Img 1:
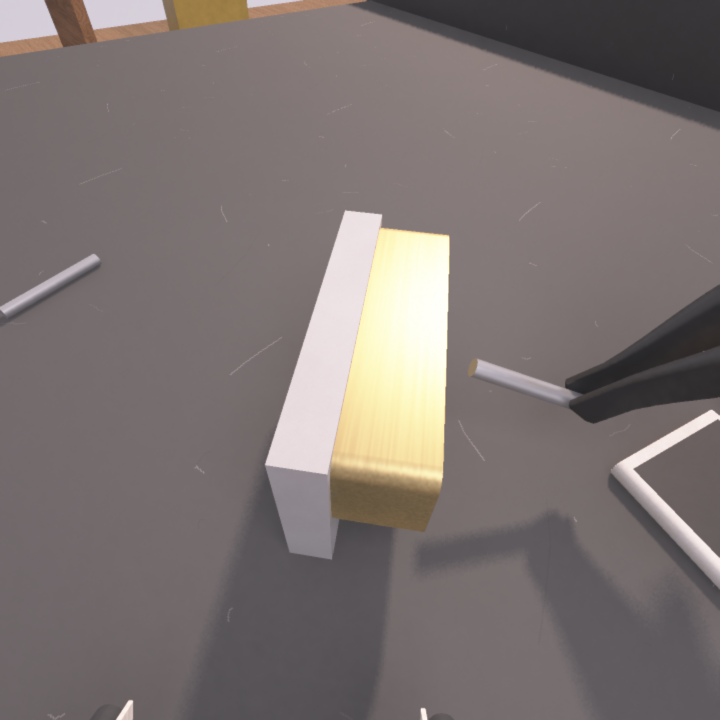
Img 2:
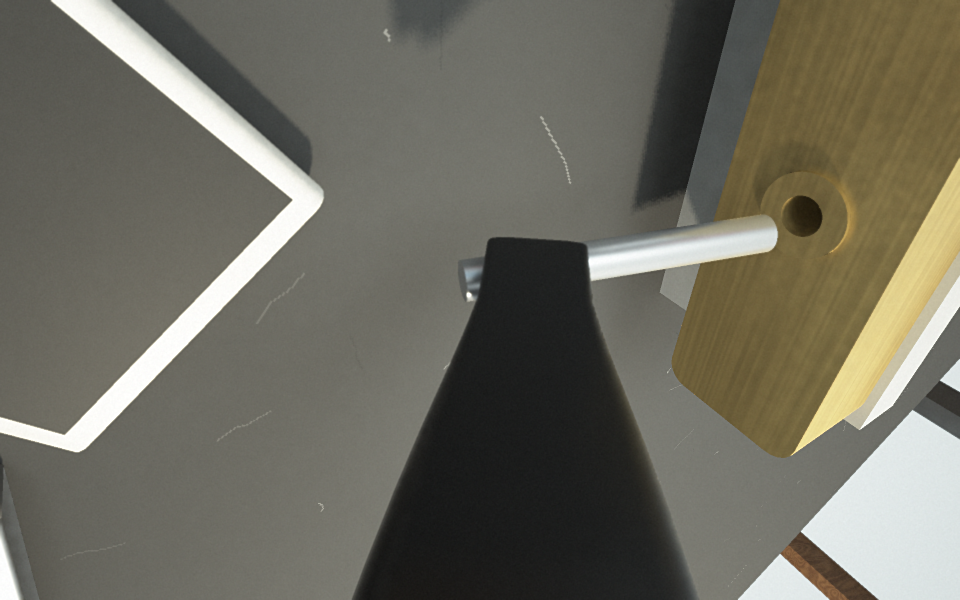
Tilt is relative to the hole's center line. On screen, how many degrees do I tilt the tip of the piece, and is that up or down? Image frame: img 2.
12°, up
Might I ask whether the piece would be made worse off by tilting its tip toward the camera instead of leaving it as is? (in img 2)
Yes
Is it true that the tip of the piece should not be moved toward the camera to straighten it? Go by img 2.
Yes
